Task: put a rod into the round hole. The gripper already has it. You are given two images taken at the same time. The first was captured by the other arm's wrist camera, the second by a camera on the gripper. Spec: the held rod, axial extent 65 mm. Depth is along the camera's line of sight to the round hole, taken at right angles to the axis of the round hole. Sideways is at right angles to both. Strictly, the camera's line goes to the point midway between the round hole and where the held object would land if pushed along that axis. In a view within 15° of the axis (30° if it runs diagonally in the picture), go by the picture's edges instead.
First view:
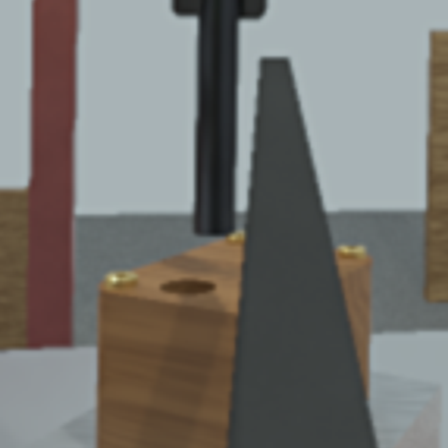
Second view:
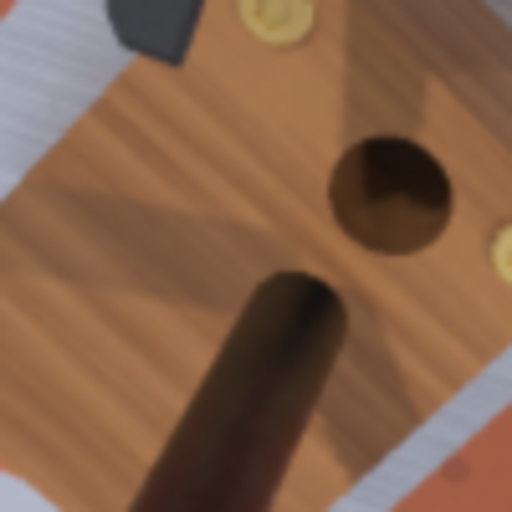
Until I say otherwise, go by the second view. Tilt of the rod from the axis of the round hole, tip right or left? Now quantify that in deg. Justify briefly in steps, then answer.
Tip at (297, 318)
30 mm back along its center line: (224, 463)
If it were straight, that would be at (224, 463)
The difference has a component of 0.0 px left
At about 13.42 px/mm, that's 0.0 / 13.42 = 0.0 mm
Its rear end leans asin(0.0 / 30) = 0° that way
Final answer: 0 degrees

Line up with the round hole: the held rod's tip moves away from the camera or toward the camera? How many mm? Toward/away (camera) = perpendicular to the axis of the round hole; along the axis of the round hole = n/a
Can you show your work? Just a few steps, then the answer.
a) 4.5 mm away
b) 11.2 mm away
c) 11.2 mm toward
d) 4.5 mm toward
The second view: tip at (297, 318), round hole at (390, 196)
The first view: tip at (214, 232), round hole at (188, 286)
Let g be the gap along the axis, d the offset away from the second view's camera, and s the offset to the right in the second view
s ≈ -2.7 mm
In the second view it looks 13.5 mm out along the axis: 0.35 g + 0.94 d + 0.02 s = 13.5
In the first view it looks 11.0 mm out along the axis: 0.97 g + 0.25 d + 0.06 s = 11.0
Solving: g = 8.6 mm, d = 11.2 mm
Final answer: c
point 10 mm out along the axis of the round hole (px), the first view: (189, 236)
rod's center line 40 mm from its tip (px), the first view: (218, 43)
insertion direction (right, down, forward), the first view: [-0.02, 1.00, 0.01]
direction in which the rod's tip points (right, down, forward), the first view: [-0.02, 1.00, 0.01]
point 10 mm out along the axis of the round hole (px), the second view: (374, 232)
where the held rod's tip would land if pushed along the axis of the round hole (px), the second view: (315, 284)
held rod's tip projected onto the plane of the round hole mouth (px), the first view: (213, 274)

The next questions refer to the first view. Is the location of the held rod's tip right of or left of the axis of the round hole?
right

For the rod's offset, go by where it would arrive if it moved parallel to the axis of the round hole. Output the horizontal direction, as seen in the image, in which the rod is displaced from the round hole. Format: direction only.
right
